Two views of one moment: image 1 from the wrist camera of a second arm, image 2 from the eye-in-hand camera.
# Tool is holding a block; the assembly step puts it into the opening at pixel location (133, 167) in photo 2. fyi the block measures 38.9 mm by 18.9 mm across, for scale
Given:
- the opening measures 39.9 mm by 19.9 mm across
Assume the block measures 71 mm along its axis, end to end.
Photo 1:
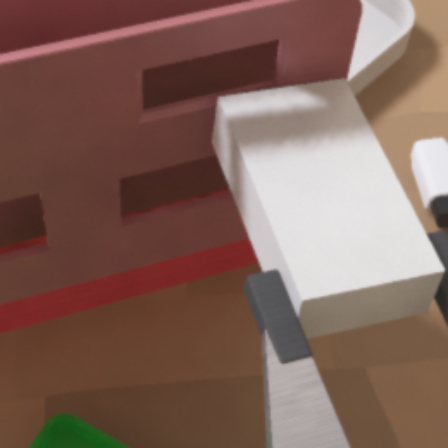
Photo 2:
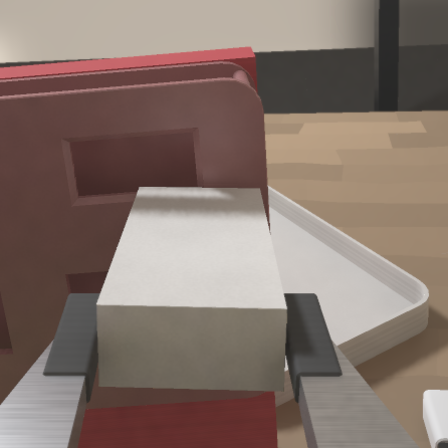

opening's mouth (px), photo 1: x=213, y=81
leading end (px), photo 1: x=277, y=110
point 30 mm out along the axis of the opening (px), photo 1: x=248, y=167
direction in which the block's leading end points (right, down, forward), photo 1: [-0.31, -0.73, 0.62]
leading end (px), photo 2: x=199, y=215
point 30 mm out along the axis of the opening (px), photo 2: x=123, y=212
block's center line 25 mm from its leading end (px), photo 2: x=197, y=249
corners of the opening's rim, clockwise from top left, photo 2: x=68, y=143, x=192, y=133, x=197, y=190, x=76, y=200
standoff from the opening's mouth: 0.28 cm
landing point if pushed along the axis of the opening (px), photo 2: x=199, y=210
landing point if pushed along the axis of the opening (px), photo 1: x=274, y=102

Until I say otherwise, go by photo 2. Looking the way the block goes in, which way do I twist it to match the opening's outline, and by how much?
Counterclockwise, 5°

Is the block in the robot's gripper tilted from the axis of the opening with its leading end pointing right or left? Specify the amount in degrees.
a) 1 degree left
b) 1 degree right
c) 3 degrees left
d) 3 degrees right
d

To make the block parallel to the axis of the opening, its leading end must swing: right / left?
left

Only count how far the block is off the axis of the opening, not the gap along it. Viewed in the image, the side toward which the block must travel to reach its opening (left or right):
Left

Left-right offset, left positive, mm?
-22.6 mm

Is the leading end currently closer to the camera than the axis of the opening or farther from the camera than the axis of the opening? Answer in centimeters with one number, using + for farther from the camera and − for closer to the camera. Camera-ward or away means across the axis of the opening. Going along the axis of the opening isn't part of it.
+1.34

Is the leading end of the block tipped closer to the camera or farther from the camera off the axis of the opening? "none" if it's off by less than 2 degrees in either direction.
farther

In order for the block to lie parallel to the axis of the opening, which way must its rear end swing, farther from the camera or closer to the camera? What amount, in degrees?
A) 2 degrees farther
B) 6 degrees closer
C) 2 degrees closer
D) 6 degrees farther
D
